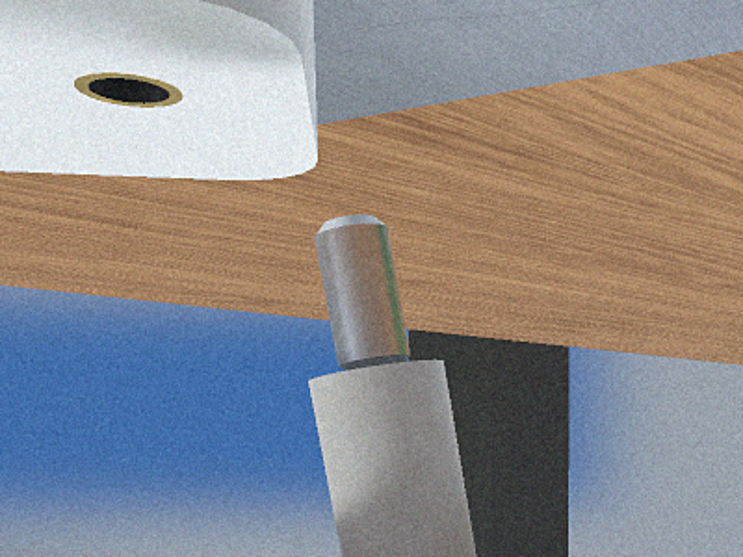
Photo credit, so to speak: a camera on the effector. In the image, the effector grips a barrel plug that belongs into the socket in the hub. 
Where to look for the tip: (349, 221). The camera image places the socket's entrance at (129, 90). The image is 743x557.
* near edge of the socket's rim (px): (125, 77)
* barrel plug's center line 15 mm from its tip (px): (385, 424)
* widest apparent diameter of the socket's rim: 82 px
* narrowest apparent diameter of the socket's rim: 24 px
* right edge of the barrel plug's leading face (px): (375, 218)
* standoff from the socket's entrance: 10.6 mm
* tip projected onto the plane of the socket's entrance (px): (345, 68)
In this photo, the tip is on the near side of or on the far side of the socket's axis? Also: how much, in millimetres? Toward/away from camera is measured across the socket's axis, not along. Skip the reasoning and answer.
9.1 mm to the near side
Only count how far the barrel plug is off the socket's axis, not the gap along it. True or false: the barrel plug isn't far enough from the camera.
True
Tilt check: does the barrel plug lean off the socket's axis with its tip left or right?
left
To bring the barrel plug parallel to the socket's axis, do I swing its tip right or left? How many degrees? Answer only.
8.9 degrees right
